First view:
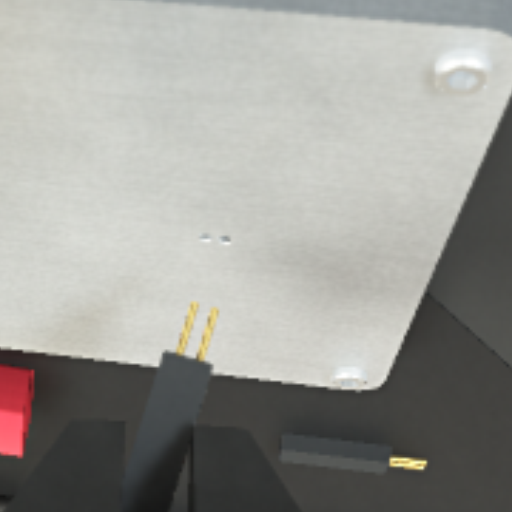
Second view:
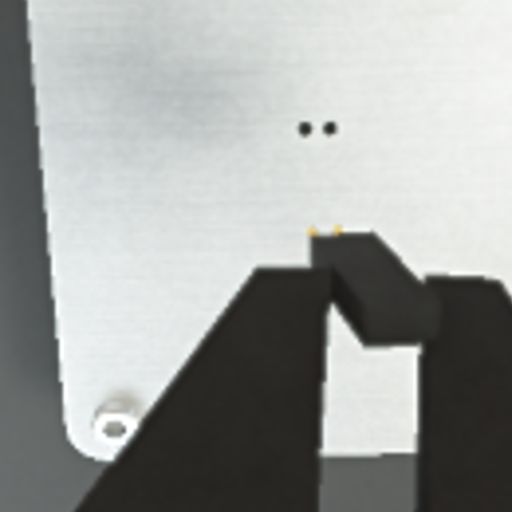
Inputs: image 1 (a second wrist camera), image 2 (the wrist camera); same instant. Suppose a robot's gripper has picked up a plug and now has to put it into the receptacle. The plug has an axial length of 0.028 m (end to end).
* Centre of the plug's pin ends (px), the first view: (205, 305)
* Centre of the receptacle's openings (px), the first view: (214, 238)
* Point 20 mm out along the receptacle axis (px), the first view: (196, 378)
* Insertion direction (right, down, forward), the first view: [0.16, -0.89, 0.42]
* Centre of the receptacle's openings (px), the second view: (317, 129)
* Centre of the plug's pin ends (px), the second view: (324, 230)
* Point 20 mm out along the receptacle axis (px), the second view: (328, 227)
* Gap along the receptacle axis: 12.5 mm
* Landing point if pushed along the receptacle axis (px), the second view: (317, 169)
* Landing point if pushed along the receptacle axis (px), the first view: (216, 219)
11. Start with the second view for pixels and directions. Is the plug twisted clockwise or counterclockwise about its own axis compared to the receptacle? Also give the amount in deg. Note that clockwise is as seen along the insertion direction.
Hard to tell from this view: probably between 25° clockwise and 5° counterclockwise. I'd look again from closer, or from another side.
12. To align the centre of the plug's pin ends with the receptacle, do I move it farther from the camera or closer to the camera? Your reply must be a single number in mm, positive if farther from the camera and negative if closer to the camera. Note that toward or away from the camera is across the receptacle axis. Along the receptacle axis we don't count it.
-4.6
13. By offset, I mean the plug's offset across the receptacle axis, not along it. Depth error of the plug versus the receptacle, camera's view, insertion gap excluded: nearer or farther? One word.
farther
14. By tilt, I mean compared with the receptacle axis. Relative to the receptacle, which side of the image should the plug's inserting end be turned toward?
Right
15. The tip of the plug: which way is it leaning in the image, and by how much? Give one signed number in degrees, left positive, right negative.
11°
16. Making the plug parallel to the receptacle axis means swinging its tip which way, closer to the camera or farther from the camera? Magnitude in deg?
13° closer
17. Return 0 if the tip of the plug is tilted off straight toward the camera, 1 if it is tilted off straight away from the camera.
1
